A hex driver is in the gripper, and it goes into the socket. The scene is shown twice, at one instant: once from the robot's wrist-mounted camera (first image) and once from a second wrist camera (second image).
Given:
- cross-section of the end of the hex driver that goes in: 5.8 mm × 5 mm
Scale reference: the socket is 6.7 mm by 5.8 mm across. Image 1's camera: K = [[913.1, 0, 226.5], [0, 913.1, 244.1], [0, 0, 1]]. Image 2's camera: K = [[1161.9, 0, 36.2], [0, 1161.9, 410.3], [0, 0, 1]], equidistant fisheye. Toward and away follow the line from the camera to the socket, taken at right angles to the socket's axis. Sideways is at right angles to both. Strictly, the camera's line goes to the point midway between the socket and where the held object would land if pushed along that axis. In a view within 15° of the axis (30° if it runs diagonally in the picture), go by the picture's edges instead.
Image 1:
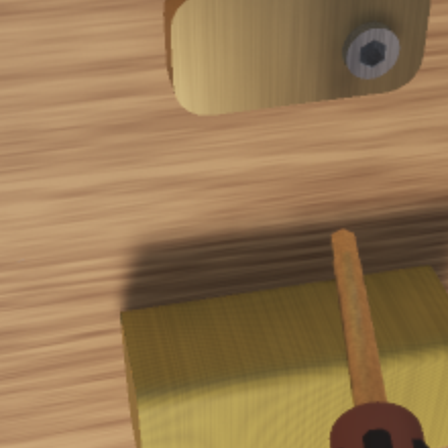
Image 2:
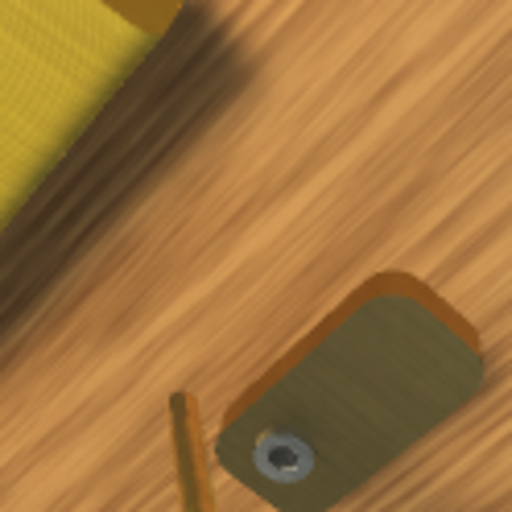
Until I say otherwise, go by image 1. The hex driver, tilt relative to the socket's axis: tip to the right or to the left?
right
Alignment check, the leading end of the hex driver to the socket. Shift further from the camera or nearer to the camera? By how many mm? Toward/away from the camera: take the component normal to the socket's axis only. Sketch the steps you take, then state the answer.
Image 1: tip at (342, 239), socket at (373, 54)
Image 2: tip at (181, 402), socket at (283, 458)
Let g be the gap along the axis, d the offset away from image 1's camera, and s the offset to the right in image 1
s ≈ -26.4 mm
In image 1 it looks 28.4 mm out along the axis: 0.57 g + 0.81 d + 0.09 s = 28.4
In image 2 it looks -19.2 mm across the axis (right is positive): -1.0 d - 0.06 s = -19.2
Solving: g = 24.5 mm, d = 20.8 mm
Final answer: 20.8 mm nearer
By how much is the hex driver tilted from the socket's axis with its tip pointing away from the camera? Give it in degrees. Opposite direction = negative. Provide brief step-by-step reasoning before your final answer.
Tip at (342, 239)
50 mm back along its center line: (367, 386)
If it were straight, that would be at (430, 411)
The difference has a component of 42.8 px nearer to the camera
At about 3.48 px/mm, that's 42.8 / 3.48 = 12.3 mm
Its back end leans asin(12.3 / 50) = 14° that way, so its tip points further from the camera
Final answer: 14
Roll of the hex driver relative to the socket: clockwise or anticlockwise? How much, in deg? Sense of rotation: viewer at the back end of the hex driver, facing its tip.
2° anticlockwise
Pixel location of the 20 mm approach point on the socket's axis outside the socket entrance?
(406, 99)
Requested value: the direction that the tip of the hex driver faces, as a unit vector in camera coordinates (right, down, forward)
[0.02, -0.52, 0.86]
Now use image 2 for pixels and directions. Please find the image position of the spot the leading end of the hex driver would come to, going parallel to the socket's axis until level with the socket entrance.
(203, 329)
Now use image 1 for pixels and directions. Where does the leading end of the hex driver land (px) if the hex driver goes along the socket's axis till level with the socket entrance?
(311, 177)
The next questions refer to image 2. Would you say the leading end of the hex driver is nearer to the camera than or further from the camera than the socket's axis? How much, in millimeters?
26.3 mm nearer
